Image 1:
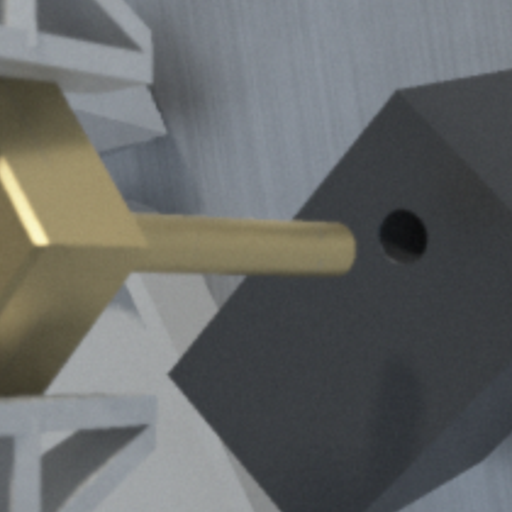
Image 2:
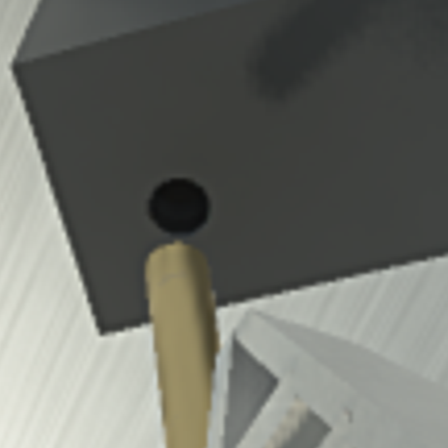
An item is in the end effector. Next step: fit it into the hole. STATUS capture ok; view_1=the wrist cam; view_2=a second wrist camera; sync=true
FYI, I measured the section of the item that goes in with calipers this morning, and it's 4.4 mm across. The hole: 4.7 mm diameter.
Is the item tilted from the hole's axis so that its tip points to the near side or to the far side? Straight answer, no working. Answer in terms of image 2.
near side
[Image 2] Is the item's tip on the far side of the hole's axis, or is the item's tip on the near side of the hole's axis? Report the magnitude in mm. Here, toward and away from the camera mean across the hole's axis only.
far side, 0.7 mm
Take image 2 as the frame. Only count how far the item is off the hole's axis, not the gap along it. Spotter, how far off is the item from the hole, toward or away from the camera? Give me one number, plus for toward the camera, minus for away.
-0.7 mm
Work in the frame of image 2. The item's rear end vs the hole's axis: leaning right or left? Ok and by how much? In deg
right, 6°
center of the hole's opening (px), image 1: (402, 237)
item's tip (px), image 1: (335, 250)
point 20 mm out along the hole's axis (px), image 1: (275, 278)
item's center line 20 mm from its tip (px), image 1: (145, 243)
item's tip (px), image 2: (176, 268)
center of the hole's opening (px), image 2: (179, 207)
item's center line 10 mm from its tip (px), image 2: (189, 362)
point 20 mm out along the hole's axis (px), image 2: (176, 313)
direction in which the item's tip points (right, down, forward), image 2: [0.00, -0.72, 0.69]
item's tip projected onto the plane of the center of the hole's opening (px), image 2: (178, 215)
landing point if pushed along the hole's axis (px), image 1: (399, 229)
